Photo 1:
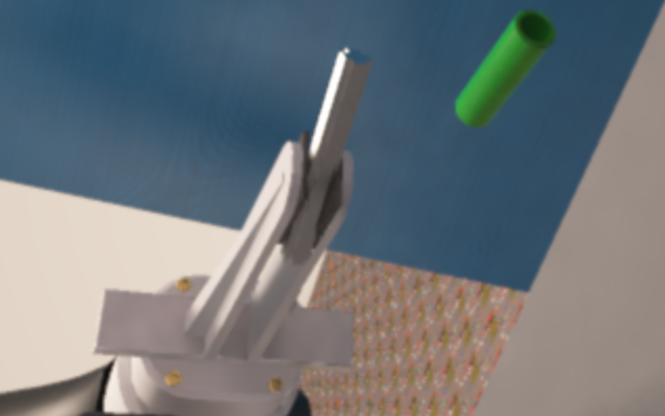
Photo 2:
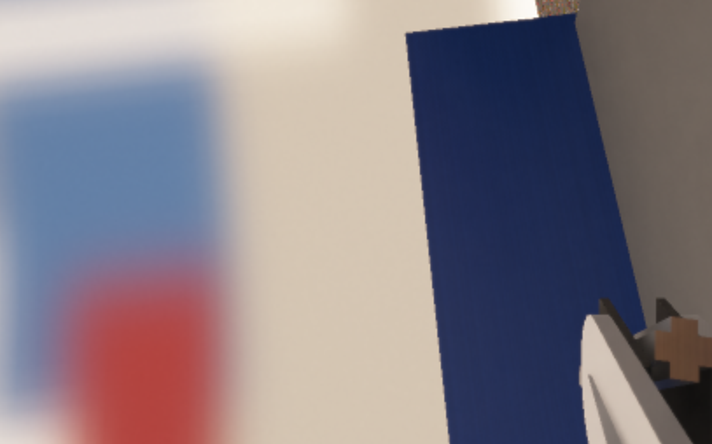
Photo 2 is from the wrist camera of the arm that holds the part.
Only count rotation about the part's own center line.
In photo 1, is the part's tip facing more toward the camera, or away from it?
Toward
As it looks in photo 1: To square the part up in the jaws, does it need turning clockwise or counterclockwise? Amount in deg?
Clockwise, 7.5°
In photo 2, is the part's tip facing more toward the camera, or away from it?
Away
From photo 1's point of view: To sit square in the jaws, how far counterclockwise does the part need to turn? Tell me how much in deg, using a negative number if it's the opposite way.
-7.5
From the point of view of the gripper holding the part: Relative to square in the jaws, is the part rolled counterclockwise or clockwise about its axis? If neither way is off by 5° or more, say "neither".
Clockwise
